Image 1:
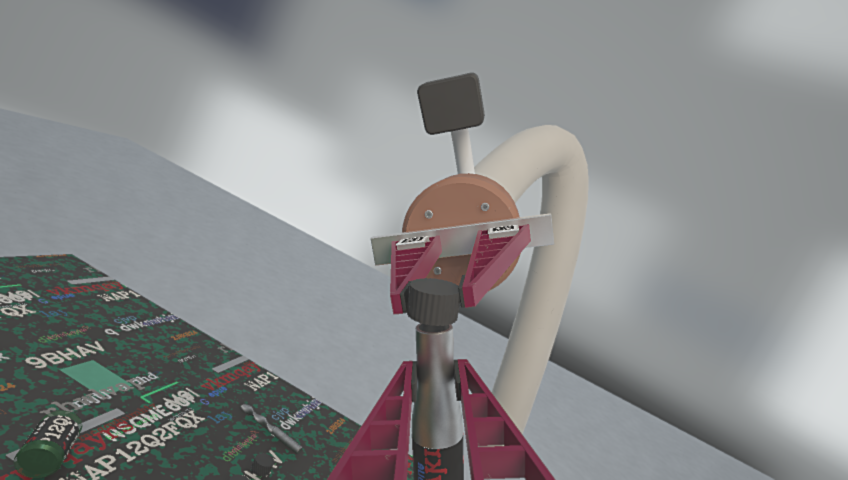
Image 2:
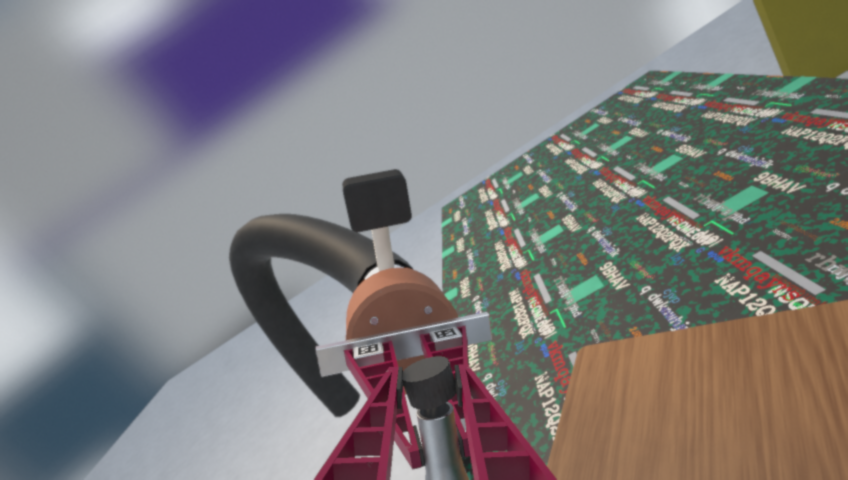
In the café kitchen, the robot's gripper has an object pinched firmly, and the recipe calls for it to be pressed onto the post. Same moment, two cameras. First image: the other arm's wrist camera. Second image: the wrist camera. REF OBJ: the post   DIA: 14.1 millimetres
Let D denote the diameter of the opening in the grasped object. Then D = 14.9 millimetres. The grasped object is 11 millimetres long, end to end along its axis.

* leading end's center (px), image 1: (432, 315)
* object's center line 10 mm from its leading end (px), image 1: (435, 289)
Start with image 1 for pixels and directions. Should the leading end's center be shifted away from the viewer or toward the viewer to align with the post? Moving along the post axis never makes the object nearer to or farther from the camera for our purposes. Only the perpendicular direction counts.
away
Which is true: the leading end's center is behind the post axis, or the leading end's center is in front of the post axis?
in front
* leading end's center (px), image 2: (433, 395)
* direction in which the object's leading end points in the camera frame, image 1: [-0.12, 0.96, 0.24]
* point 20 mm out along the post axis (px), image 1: (432, 274)
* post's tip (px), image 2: (434, 409)
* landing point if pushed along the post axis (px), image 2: (435, 407)
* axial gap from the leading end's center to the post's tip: 4.9 mm
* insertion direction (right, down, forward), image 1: [0.03, 0.98, 0.21]
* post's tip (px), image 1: (434, 326)
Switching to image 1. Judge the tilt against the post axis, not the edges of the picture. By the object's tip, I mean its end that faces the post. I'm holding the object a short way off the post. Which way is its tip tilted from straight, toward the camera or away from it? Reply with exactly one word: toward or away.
away
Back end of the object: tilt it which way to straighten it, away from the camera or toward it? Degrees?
Away from the camera, 2°
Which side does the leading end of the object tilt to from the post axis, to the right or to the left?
left
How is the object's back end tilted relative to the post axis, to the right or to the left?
right
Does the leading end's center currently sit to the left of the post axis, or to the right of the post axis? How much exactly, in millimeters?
0.6 mm left
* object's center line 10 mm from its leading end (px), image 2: (425, 371)
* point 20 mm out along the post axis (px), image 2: (426, 360)
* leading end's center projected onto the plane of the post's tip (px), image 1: (432, 328)
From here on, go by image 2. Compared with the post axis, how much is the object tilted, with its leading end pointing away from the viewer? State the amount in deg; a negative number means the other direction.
-1
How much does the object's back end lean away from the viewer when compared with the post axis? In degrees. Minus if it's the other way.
+1
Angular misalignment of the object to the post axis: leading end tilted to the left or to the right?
right
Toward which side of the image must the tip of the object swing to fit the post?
Left
